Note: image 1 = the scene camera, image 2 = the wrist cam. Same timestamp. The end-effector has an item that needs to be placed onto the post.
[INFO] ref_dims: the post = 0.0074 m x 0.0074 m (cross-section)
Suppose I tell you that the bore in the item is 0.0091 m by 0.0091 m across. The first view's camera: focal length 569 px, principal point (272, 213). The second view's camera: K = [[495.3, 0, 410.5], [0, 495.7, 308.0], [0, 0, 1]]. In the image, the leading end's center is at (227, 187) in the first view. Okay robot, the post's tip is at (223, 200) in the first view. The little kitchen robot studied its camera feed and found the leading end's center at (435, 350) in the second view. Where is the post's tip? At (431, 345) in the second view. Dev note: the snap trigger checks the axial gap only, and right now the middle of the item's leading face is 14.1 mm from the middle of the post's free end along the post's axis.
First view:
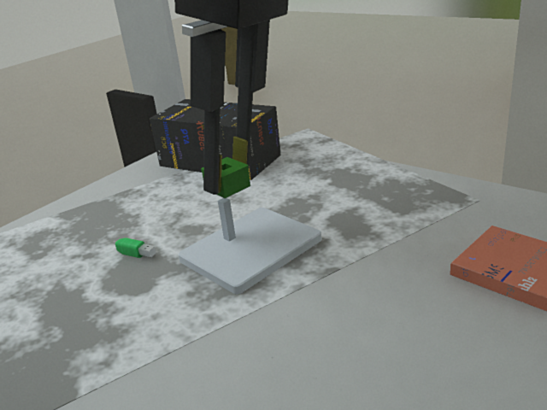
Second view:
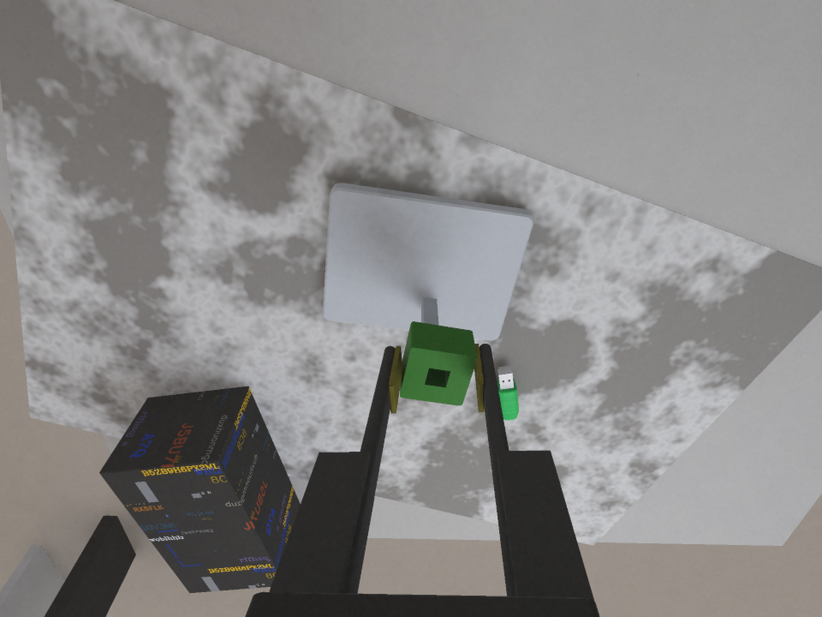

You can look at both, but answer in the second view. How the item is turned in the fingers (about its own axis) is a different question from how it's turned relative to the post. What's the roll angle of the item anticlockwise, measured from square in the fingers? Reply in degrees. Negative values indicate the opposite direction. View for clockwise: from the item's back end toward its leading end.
-15
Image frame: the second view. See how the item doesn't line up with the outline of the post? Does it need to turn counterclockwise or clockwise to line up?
counterclockwise
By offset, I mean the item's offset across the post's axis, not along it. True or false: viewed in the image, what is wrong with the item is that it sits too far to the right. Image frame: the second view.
True
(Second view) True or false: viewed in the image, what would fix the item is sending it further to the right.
False
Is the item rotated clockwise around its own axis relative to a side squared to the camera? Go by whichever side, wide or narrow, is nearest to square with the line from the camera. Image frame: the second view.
Yes
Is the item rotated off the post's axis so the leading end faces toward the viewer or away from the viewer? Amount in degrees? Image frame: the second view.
0°
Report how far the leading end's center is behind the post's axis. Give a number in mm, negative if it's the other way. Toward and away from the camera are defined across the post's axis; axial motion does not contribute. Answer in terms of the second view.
-8
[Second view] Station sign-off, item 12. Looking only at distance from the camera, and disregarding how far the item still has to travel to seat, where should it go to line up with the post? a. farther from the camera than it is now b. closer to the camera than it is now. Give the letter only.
a
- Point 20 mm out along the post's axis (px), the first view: (220, 178)
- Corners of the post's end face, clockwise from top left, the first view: (217, 200), (224, 197), (230, 199), (223, 203)
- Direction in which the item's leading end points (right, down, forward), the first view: [0.10, 0.87, 0.49]
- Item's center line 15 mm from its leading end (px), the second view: (437, 372)
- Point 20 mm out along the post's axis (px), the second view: (432, 373)
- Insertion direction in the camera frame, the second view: [0.00, -0.54, 0.84]
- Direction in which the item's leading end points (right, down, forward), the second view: [0.00, -0.54, 0.84]
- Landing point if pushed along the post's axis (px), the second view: (434, 331)
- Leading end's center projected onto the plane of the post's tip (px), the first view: (230, 203)
